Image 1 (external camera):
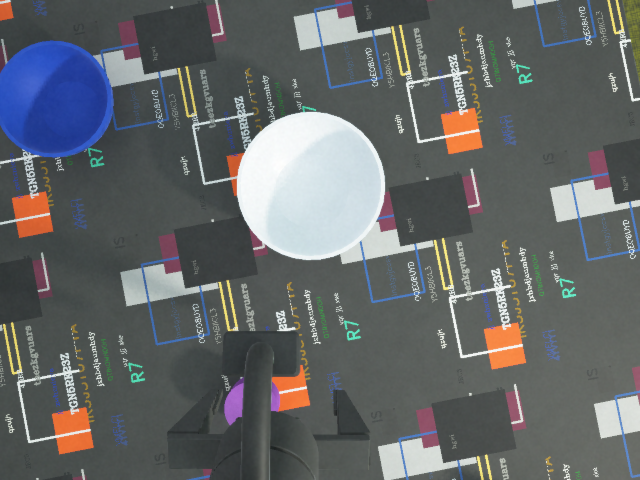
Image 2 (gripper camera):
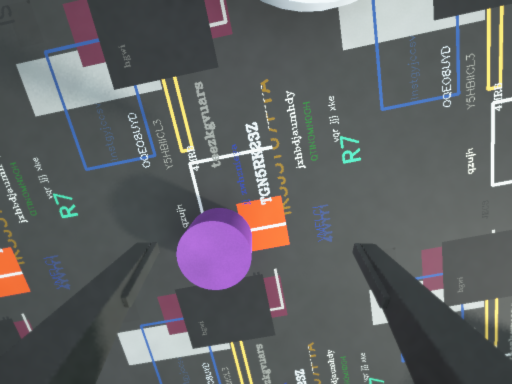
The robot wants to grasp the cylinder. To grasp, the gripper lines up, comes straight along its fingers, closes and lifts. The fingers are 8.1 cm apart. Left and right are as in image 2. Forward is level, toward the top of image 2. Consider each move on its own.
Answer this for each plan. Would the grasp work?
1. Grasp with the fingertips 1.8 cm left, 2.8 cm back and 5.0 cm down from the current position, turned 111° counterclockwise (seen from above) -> Yes.
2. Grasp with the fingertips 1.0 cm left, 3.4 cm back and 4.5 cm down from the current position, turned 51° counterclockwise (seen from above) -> No.
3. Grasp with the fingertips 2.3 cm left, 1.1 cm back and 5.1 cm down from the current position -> Yes.
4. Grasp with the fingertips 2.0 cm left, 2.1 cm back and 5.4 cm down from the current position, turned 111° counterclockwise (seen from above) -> Yes.
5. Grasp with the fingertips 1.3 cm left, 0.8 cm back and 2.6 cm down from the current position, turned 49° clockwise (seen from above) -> No.
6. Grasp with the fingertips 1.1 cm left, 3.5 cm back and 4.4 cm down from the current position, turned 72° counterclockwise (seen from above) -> No.
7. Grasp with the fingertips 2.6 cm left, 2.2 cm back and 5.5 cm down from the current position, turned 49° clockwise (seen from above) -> Yes.
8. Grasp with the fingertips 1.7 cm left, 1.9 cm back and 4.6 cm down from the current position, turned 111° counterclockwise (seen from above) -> Yes.
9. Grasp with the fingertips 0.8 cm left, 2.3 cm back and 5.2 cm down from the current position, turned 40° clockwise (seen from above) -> Yes.
